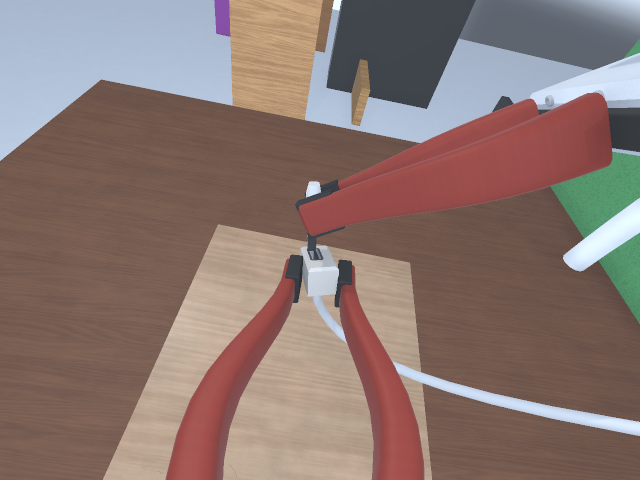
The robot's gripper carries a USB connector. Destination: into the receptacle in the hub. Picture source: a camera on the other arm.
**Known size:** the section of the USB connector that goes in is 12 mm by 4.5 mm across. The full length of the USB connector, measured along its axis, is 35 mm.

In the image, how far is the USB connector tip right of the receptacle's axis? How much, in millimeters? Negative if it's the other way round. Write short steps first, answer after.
Tip at (311, 246), receptacle at (314, 253)
Gap along the axis ≈ 4.0 mm
Pushed straight in, it lands at (311, 253)
Its miss has a component of 3.7 px left
Scale that way ≈ 1.83 px/mm
Offset = 3.7 / 1.83 = 2.0 mm
So: -2.0
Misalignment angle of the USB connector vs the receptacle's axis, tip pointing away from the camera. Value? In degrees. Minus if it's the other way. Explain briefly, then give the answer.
Tip at (311, 246)
30 mm back along its center line: (313, 192)
If it were straight, that would be at (313, 192)
The difference has a component of 0.2 px farther from the camera
At about 0.56 px/mm, that's 0.2 / 0.56 = 0.4 mm
Its tail end leans asin(0.4 / 30) = 1° that way, so its tip points closer to the camera
So: -1
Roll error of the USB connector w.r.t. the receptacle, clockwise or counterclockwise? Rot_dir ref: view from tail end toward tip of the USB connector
clockwise
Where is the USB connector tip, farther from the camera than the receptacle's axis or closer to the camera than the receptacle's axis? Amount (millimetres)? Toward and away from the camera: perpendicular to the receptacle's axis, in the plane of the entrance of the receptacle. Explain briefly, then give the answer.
Tip at (311, 246), receptacle at (314, 253)
Gap along the axis ≈ 4.0 mm
Pushed straight in, it lands at (311, 253)
Its miss has a component of 0.6 px farther from the camera
Scale that way ≈ 0.84 px/mm
Offset = 0.6 / 0.84 = 0.7 mm
So: farther, 0.7 mm
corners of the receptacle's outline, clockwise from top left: (308, 249), (317, 248), (321, 258), (312, 259)
